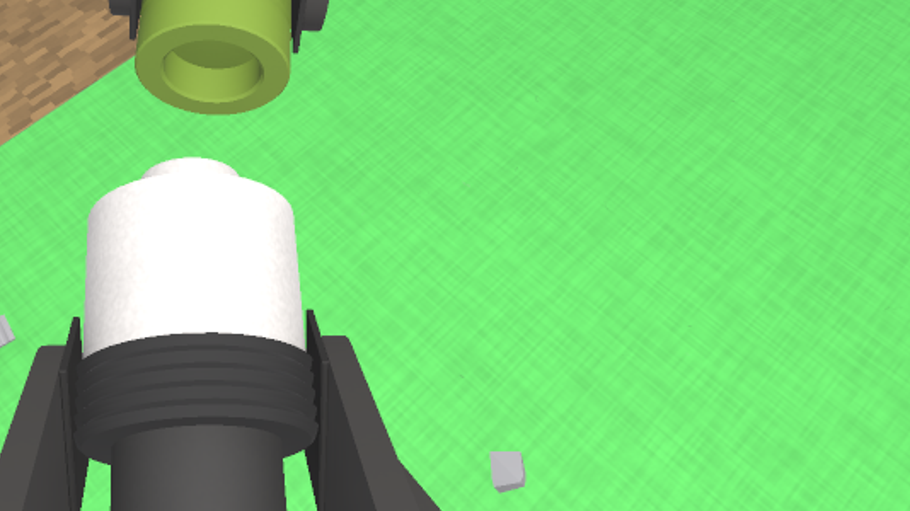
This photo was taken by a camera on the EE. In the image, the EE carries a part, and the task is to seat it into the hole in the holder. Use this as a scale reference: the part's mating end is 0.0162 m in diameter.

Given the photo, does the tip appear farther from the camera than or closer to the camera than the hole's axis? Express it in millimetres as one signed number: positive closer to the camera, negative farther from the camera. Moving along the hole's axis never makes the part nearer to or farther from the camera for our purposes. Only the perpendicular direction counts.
1.5

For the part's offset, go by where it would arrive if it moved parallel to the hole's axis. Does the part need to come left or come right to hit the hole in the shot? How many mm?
Right, 2.2 mm

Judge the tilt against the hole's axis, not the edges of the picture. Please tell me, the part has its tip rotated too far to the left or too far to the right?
Too far to the left.

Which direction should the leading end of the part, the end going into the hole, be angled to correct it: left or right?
right
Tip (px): (190, 182)
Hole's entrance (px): (212, 73)
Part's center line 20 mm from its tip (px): (193, 303)
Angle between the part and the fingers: 43°
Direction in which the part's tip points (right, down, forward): [-0.04, -0.87, 0.49]
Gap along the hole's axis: 22.4 mm
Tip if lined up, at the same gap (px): (204, 188)
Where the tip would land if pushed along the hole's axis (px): (199, 66)
